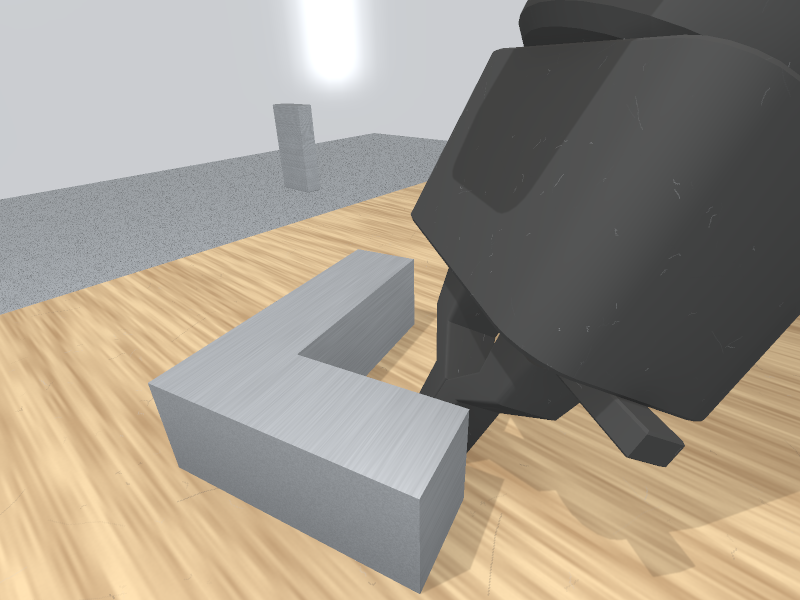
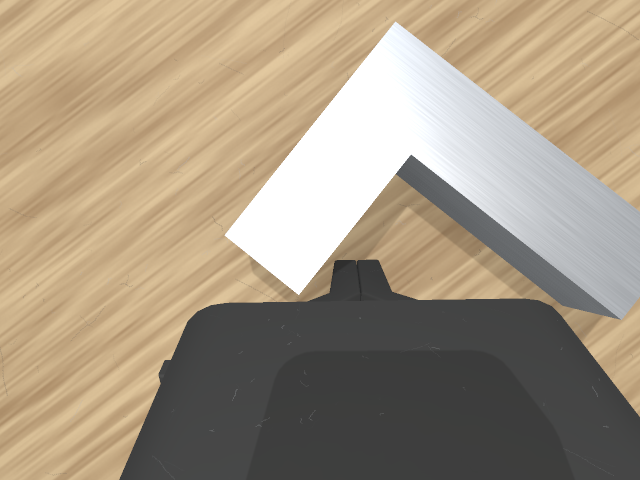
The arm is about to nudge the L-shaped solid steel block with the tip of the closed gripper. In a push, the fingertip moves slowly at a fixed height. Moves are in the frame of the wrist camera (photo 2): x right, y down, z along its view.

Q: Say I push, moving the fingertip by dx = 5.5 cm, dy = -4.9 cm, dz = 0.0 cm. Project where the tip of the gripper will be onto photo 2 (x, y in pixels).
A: [516, 137]

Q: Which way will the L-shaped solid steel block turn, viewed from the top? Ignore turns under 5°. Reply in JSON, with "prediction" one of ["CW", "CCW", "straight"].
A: {"prediction": "CCW"}
